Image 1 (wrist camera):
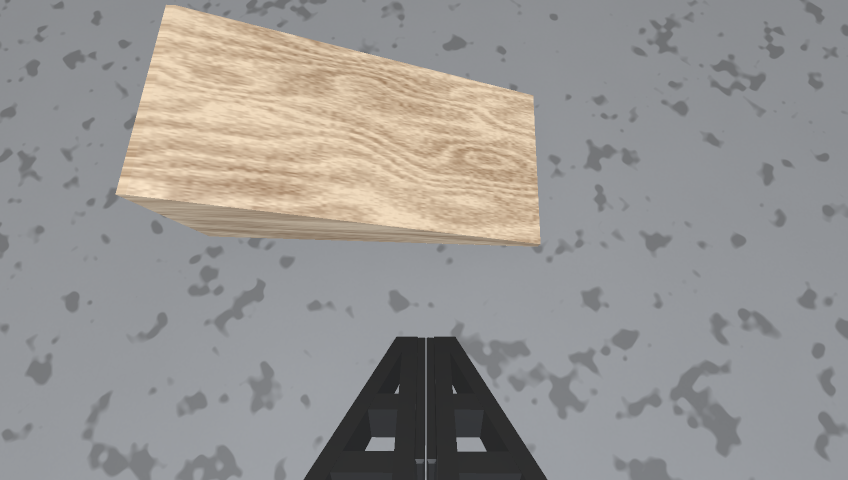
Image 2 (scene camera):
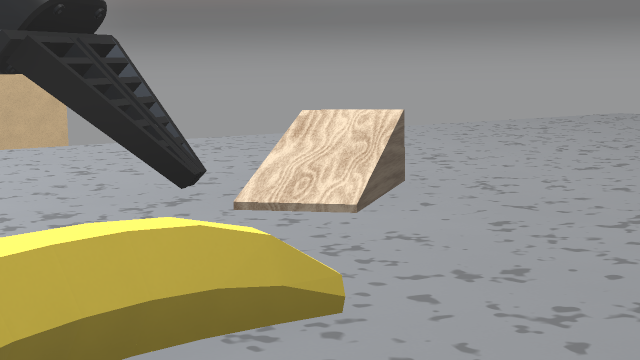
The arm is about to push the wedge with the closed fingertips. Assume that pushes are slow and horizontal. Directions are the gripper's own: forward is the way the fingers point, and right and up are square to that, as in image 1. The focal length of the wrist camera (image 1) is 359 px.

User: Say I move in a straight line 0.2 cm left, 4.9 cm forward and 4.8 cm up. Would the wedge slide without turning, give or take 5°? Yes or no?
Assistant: No

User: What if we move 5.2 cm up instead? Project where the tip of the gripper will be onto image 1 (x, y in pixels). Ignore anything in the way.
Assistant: (426, 129)
